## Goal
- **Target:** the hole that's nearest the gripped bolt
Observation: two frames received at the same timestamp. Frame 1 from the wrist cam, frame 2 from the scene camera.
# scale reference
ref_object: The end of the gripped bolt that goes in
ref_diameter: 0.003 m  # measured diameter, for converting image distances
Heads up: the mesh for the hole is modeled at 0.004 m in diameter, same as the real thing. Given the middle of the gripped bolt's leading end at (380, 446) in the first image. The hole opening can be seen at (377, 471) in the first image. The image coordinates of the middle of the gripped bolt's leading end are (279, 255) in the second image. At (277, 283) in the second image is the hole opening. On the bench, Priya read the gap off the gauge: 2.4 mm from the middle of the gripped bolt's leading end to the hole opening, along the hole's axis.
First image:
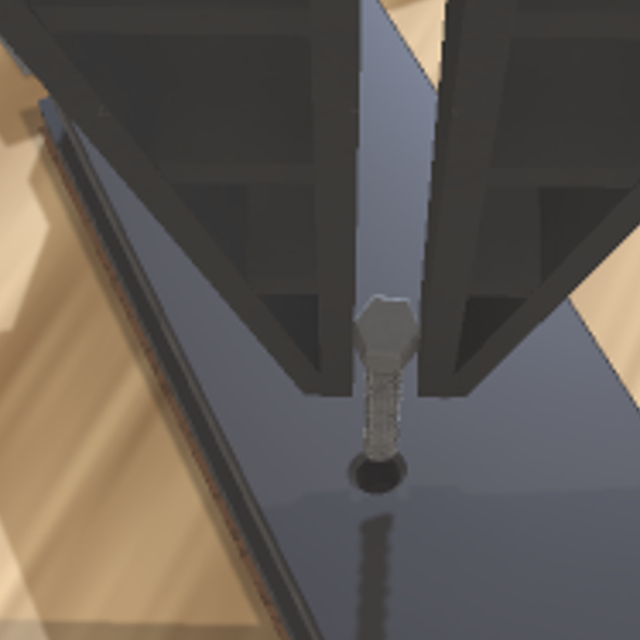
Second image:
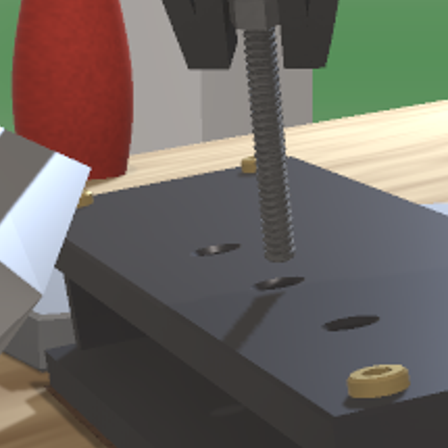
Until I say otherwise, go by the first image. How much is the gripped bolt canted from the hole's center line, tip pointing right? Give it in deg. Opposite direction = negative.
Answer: -4
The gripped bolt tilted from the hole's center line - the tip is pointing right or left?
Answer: left
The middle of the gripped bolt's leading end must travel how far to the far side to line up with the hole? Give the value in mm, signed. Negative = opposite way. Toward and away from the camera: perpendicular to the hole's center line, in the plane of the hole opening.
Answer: -0.8
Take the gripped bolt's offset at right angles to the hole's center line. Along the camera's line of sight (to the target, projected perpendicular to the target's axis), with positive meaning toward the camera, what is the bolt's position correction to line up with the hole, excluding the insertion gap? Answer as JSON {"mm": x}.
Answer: {"mm": 0.8}
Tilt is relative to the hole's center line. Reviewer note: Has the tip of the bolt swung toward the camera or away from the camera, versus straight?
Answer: The tip has swung 19° away from the camera.
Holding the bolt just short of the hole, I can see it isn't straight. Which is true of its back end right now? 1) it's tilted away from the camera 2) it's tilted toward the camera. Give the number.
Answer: 2
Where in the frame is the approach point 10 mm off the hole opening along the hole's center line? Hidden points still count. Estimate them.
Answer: (364, 399)
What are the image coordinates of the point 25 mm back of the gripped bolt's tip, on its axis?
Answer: (386, 338)
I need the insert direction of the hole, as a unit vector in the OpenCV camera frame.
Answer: [0.13, 0.52, 0.84]
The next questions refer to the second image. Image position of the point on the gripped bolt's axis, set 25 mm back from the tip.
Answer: (257, 13)
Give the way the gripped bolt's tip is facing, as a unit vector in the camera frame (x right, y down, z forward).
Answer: [0.01, 0.86, 0.51]
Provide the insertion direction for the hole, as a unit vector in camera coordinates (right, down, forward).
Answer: [0.13, 0.97, 0.21]
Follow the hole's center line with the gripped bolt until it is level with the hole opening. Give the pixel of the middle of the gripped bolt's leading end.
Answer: (284, 280)
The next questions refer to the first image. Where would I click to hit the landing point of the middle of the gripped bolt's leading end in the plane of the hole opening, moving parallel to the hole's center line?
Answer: (383, 463)
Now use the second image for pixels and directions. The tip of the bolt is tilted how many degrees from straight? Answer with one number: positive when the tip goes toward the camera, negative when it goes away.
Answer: -19°
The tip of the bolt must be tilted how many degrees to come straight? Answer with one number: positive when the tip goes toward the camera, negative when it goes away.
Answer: +19°
